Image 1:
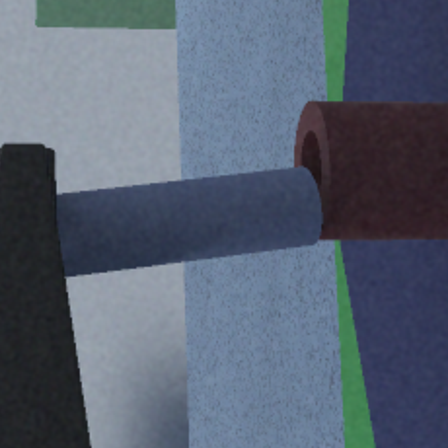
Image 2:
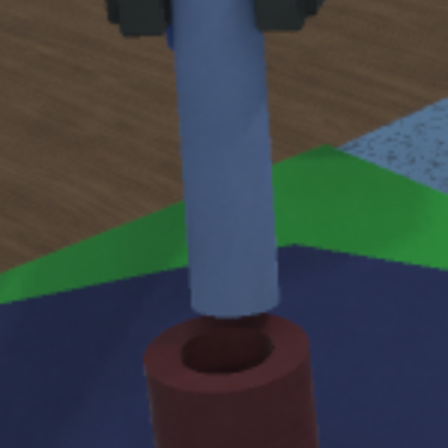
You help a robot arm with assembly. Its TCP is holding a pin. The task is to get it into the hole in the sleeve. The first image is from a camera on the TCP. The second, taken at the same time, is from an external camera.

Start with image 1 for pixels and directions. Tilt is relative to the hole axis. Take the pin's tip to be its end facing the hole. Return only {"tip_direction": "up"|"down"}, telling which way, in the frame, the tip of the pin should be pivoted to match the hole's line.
{"tip_direction": "down"}
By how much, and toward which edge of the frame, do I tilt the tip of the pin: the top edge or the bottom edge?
6° toward the bottom edge
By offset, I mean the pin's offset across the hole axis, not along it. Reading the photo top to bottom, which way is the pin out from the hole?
Toward the bottom
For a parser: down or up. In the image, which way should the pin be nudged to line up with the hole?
up
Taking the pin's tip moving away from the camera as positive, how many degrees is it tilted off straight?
7°
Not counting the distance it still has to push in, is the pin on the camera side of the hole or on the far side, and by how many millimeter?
On the camera side, 7 mm.
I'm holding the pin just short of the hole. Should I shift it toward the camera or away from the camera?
I should shift it away from the camera.
